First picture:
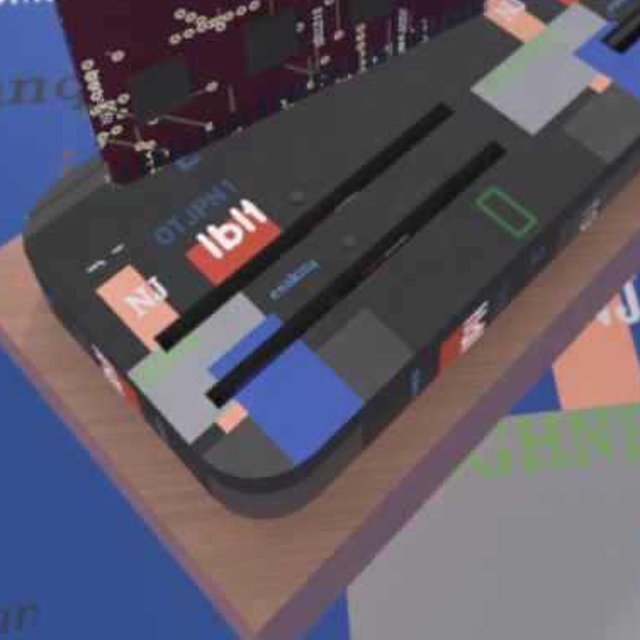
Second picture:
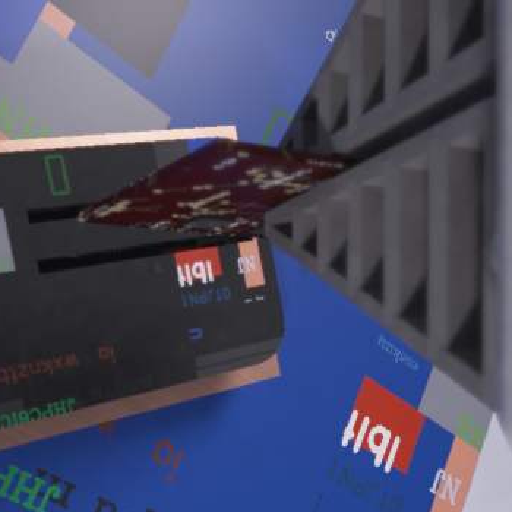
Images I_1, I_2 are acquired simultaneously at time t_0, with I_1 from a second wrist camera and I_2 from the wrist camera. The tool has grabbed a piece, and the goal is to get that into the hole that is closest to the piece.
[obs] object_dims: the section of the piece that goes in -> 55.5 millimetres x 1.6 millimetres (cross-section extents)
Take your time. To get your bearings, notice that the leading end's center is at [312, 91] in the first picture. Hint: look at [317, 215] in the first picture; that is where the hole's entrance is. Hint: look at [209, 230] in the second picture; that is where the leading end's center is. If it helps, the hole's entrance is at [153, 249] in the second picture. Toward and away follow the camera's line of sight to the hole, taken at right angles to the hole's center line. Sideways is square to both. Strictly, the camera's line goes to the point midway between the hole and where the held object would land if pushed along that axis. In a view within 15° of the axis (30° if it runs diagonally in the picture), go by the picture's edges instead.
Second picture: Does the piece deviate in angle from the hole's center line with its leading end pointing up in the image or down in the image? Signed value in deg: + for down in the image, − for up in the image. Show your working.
Leading end at [209, 230]
10 mm back along its center line: [236, 221]
If it were straight, that would be at [237, 220]
The difference has a component of 1.1 px down in the image
At about 5.43 px/mm, that's 1.1 / 5.43 = 0.2 mm
Its rear end leans asin(0.2 / 10) = 1° that way, so its leading end points up in the image
Answer: -1

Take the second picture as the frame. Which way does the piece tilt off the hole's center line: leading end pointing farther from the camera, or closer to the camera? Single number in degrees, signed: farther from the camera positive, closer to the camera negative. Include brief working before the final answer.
Leading end at [209, 230]
10 mm back along its center line: [236, 221]
If it were straight, that would be at [237, 220]
The difference has a component of 1.5 px closer to the camera
At about 4.44 px/mm, that's 1.5 / 4.44 = 0.3 mm
Its rear end leans asin(0.3 / 10) = 2° that way, so its leading end points farther from the camera
Answer: 2

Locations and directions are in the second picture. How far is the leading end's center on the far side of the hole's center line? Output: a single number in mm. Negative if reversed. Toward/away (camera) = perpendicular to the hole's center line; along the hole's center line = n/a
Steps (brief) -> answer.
The second picture: leading end at [209, 230], hole at [153, 249]
The first picture: leading end at [312, 91], hole at [317, 215]
Let g be the gap along the axis, d the offset away from the second picture's camera, and s the offset downward in the second picture
s ≈ 0.2 mm
In the second picture it looks 11.8 mm out along the axis: 0.48 g + 0.88 d = 11.8
In the first picture it looks 15.7 mm out along the axis: 0.55 g - 0.63 d + 0.56 s = 15.7
Solving: g = 26.9 mm, d = -1.3 mm
Answer: -1.3

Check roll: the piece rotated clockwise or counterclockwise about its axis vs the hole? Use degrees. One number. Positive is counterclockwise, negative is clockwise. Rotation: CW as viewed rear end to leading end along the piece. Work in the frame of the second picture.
-12
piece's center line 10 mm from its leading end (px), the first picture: [308, 36]
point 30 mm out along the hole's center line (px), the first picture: [306, 83]
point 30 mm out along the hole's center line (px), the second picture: [222, 224]
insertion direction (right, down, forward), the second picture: [-0.44, 0.04, 0.90]
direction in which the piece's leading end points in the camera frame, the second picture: [-0.42, 0.00, 0.91]
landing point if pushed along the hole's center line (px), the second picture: [148, 252]
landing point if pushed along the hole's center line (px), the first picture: [321, 208]
